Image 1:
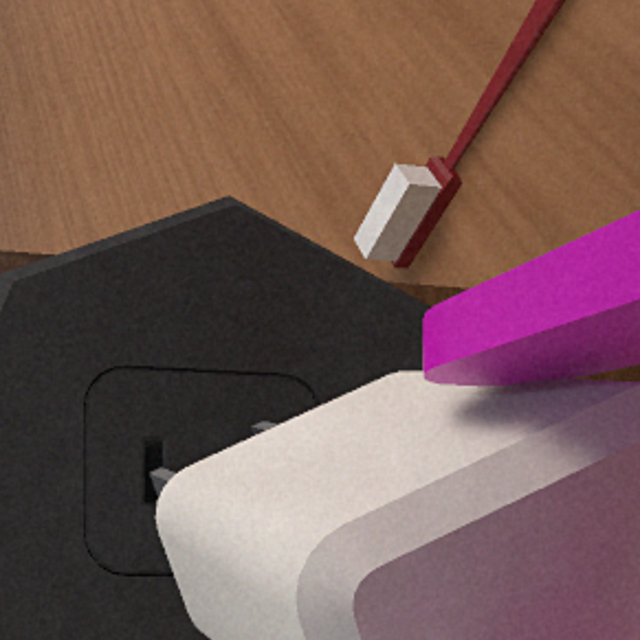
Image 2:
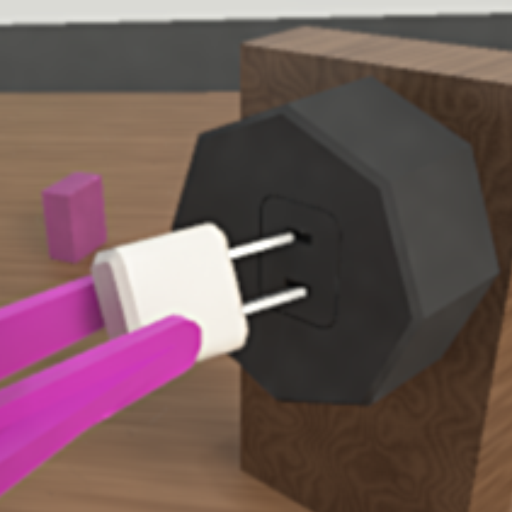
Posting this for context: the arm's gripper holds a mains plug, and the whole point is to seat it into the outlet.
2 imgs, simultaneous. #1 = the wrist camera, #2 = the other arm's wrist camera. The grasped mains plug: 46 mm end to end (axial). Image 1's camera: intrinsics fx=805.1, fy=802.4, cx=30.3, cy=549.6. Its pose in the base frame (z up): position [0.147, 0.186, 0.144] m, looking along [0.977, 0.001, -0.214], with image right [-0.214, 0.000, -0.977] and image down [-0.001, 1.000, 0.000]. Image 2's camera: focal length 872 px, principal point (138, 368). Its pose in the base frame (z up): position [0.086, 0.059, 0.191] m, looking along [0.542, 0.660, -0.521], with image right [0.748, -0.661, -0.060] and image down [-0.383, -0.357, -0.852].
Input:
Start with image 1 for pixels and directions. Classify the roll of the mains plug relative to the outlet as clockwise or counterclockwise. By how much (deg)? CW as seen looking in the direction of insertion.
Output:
Counterclockwise, 25°
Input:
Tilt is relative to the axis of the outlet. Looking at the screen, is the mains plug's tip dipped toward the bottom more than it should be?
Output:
No
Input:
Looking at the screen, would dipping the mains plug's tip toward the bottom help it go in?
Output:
Yes
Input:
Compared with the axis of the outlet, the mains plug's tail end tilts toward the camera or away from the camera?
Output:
Toward
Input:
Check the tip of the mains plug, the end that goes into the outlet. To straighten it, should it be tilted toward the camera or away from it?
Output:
Toward the camera
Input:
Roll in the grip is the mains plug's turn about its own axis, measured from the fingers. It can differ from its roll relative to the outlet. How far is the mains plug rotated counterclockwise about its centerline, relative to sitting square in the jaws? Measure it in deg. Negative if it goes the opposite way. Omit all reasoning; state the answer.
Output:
25
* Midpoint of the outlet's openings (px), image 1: (207, 472)
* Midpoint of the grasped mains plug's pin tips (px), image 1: (214, 472)
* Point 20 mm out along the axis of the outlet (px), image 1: (302, 451)
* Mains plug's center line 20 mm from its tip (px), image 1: (309, 505)
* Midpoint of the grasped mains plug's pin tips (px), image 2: (292, 265)
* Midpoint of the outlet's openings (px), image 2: (297, 262)
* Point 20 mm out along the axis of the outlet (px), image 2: (238, 291)
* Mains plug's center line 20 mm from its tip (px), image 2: (218, 286)
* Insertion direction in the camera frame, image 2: [0.75, -0.38, 0.54]
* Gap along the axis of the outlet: 1.8 mm
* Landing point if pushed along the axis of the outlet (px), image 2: (297, 262)
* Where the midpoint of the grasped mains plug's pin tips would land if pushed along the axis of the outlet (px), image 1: (207, 473)
